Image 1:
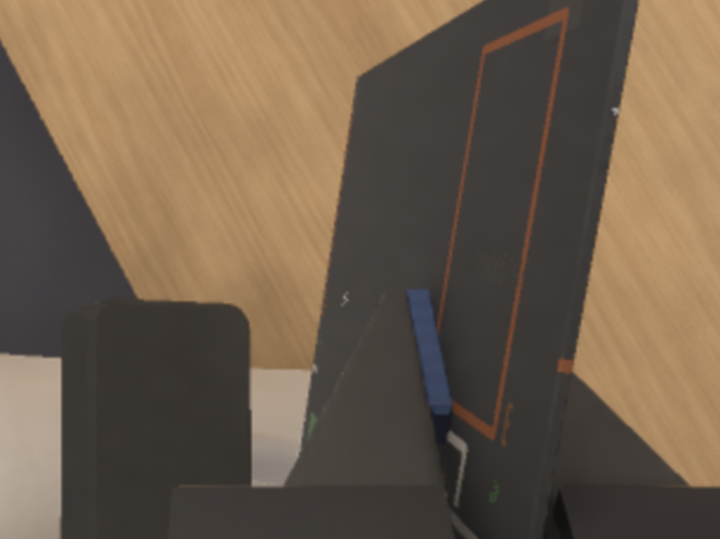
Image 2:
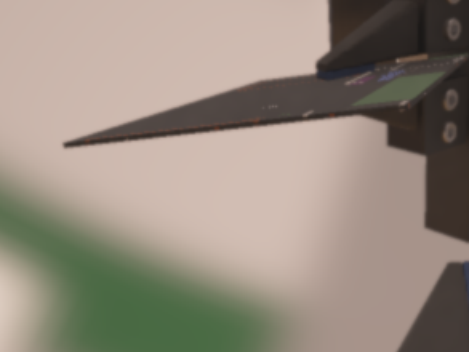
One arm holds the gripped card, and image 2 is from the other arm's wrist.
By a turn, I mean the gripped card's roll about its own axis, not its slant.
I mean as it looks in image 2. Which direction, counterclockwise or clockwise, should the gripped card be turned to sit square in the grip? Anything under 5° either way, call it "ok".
Clockwise
